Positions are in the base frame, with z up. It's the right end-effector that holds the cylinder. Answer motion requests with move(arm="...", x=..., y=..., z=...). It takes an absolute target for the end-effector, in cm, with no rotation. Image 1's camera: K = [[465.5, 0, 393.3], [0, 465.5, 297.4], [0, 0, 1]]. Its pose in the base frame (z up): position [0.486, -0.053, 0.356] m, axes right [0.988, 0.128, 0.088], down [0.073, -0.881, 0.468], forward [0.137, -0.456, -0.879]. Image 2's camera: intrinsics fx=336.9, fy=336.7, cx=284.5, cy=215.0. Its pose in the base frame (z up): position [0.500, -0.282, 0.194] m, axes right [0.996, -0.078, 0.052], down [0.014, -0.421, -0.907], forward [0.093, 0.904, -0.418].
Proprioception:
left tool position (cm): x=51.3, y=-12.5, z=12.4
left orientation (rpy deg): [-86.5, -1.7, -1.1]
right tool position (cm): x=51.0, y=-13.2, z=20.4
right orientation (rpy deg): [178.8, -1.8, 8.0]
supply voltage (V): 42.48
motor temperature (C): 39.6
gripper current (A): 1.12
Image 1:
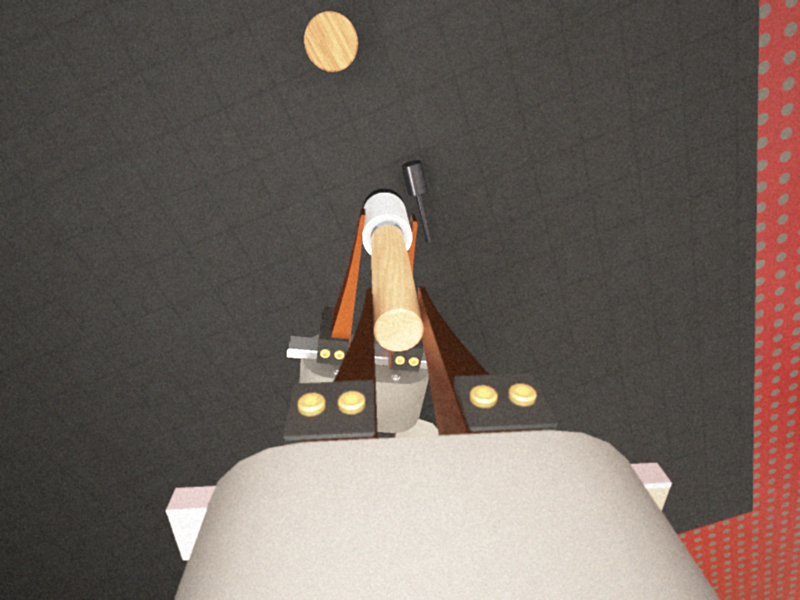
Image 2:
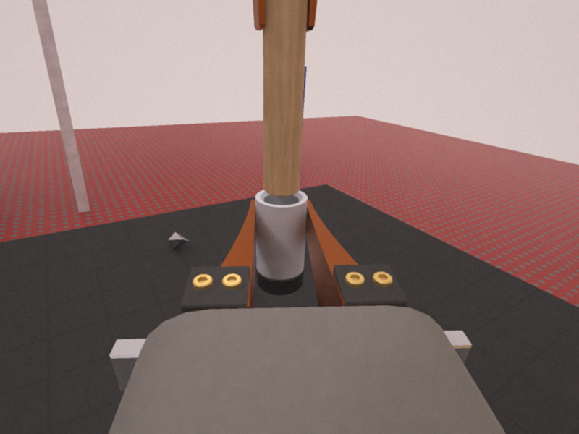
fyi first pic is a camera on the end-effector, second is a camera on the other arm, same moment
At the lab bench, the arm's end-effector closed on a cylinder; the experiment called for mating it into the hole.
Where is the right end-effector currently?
x=51.0, y=-13.2, z=20.4
